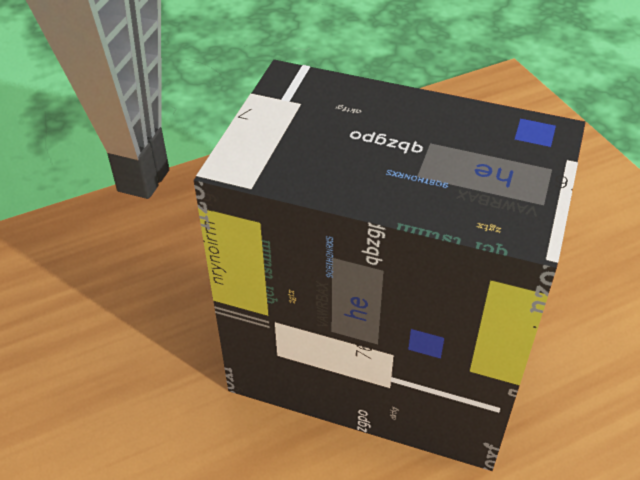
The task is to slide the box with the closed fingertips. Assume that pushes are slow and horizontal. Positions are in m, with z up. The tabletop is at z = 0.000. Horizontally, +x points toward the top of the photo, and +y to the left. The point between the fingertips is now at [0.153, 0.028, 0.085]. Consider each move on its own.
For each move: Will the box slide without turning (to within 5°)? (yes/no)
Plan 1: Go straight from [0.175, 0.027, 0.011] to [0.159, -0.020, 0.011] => yes
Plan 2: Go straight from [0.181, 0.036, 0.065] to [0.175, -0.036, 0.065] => no
